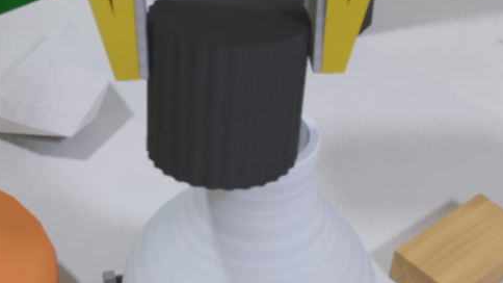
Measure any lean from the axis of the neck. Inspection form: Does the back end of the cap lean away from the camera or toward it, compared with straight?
The back end leans 9.4° away from the camera.

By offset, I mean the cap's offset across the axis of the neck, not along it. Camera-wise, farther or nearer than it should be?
Nearer

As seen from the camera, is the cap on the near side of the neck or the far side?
near

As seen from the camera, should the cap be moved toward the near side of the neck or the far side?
far

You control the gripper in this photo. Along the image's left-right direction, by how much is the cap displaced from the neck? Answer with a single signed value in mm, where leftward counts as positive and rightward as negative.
+7.3 mm

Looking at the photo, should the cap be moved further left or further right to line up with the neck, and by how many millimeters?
Further right, 7.3 mm

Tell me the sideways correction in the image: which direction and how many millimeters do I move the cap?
Right, 7.3 mm
